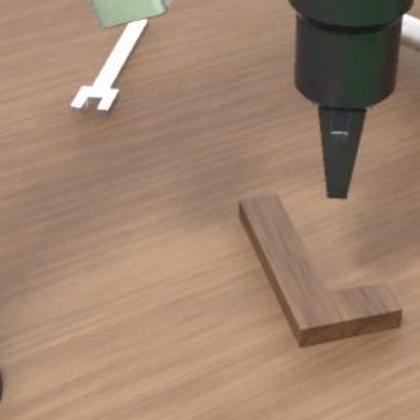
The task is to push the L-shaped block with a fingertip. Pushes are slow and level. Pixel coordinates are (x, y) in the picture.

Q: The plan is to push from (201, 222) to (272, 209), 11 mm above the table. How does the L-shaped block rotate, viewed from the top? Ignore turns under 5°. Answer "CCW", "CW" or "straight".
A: CW
